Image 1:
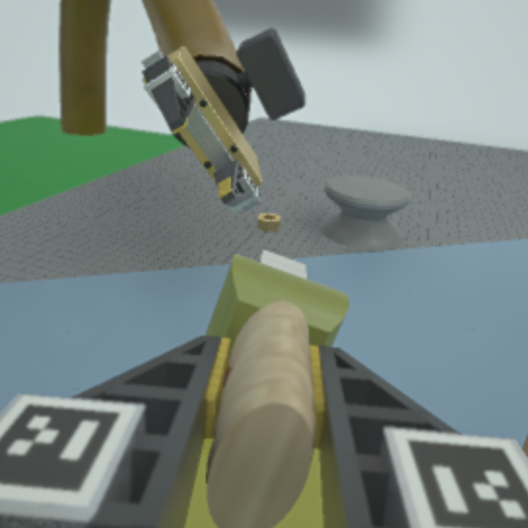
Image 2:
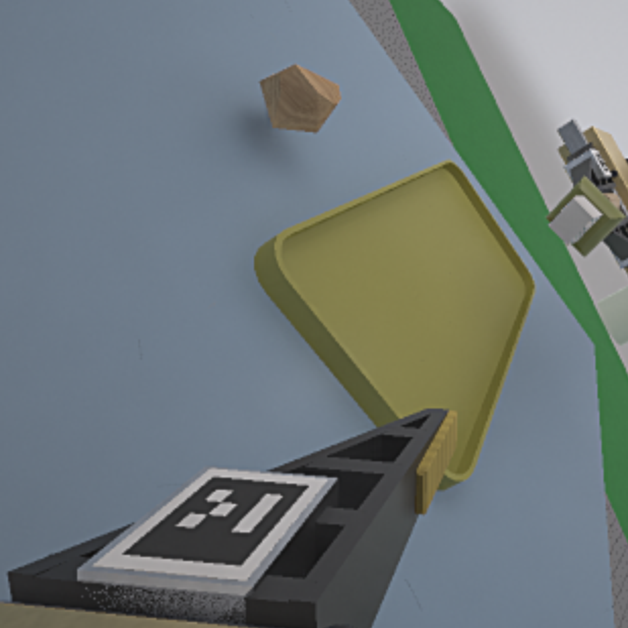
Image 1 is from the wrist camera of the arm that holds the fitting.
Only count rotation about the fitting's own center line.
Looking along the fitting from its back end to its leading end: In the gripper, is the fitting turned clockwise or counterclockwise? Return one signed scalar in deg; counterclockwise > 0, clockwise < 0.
-16
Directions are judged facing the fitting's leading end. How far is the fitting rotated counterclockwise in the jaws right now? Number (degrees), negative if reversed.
16
